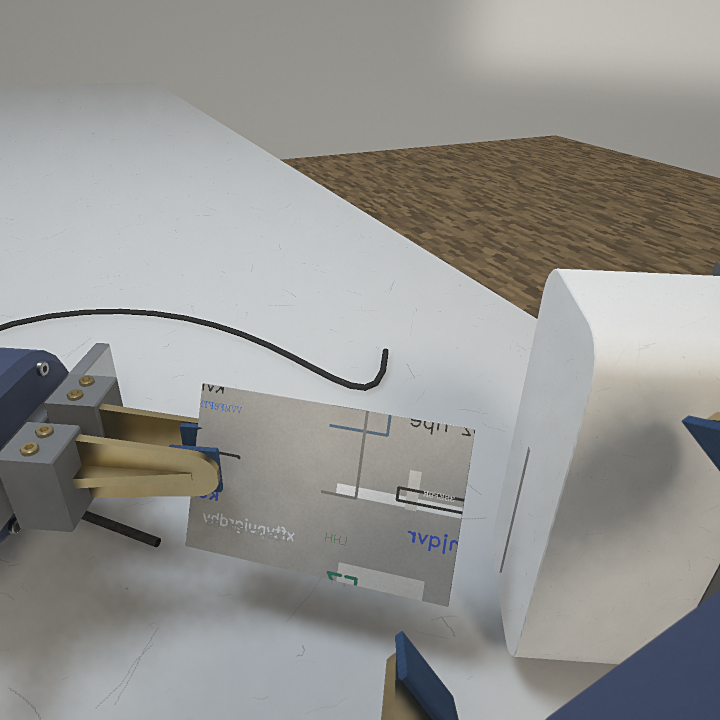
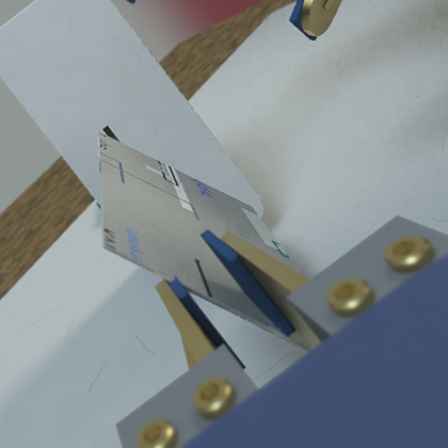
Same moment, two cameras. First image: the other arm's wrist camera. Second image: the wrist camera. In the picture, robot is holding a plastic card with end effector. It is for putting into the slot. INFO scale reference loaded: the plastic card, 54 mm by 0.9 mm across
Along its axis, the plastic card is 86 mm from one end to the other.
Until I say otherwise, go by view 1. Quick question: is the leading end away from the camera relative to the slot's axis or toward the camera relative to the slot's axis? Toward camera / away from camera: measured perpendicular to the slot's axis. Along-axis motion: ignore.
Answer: toward

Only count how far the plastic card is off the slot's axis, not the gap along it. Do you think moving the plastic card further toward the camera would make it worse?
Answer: Yes

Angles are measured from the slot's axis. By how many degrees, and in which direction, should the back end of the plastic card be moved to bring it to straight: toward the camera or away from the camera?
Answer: 8°, toward the camera

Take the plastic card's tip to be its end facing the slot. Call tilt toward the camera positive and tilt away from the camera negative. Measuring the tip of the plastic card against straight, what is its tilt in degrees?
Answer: +8°

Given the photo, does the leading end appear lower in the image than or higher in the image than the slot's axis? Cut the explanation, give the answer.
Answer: lower

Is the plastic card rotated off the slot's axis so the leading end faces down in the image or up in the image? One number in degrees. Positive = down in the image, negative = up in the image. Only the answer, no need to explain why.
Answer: 8

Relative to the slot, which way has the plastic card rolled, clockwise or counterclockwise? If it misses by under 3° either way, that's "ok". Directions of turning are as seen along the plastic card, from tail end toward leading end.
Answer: counterclockwise

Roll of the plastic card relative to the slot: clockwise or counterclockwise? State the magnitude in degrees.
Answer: counterclockwise, 27°

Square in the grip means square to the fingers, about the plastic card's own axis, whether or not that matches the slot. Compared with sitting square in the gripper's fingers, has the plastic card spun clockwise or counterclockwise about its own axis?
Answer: counterclockwise
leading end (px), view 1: [461, 519]
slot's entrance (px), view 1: [513, 517]
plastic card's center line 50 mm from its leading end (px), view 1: [299, 486]
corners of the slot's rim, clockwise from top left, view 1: [528, 445], [530, 451], [500, 578], [499, 572]
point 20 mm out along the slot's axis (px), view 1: [448, 512]
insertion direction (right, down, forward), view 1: [1.00, 0.05, -0.04]
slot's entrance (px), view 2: [152, 188]
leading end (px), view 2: [174, 169]
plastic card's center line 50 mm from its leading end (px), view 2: [202, 233]
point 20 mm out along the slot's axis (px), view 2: [168, 202]
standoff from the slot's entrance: 17.4 mm
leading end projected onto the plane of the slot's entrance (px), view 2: [159, 160]
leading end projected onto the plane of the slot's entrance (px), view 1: [521, 522]
